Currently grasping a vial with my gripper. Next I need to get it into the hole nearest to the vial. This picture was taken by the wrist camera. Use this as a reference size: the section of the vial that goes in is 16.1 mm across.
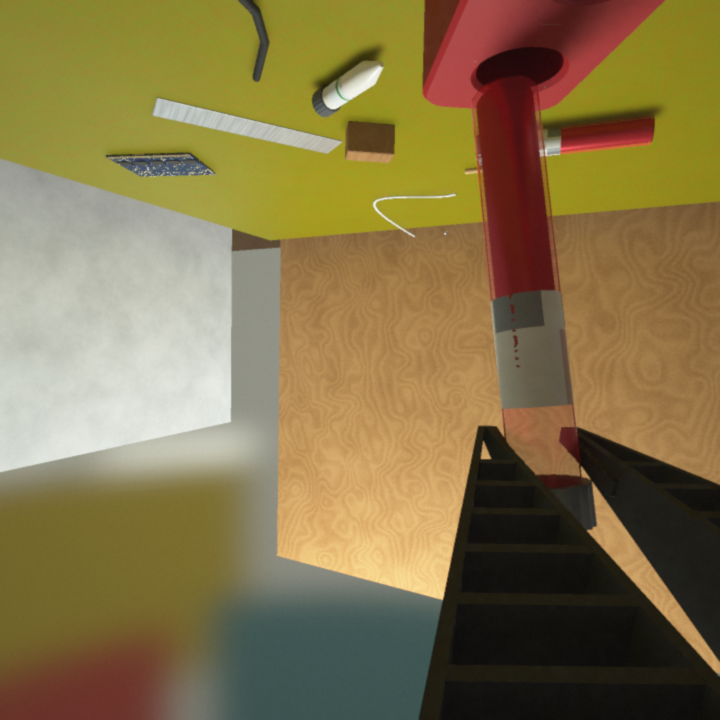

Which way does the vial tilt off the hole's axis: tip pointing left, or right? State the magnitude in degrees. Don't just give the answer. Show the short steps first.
Tip at (503, 94)
50 mm back along its center line: (524, 290)
If it were straight, that would be at (496, 295)
The difference has a component of 27.0 px right
At about 4.21 px/mm, that's 27.0 / 4.21 = 6.4 mm
Its tail end leans asin(6.4 / 50) = 7° that way, so its tip points left
So: left, 7°
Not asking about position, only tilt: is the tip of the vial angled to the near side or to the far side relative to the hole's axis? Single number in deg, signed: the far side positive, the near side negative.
6
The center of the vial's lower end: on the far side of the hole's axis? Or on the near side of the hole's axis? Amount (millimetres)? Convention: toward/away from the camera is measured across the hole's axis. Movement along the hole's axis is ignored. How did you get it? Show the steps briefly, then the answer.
Tip at (503, 94), hole at (518, 74)
Gap along the axis ≈ 2.6 mm
Pushed straight in, it lands at (503, 84)
Its miss has a component of 7.8 px to the far side
Scale that way ≈ 2.08 px/mm
Offset = 7.8 / 2.08 = 3.8 mm
So: far side, 3.8 mm
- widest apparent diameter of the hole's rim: 89 px
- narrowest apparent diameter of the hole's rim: 43 px
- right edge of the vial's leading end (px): (534, 87)
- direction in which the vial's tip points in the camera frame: [-0.08, -0.99, 0.09]
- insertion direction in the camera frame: [0.02, -1.00, -0.05]
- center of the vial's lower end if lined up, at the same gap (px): (518, 85)
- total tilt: 9°
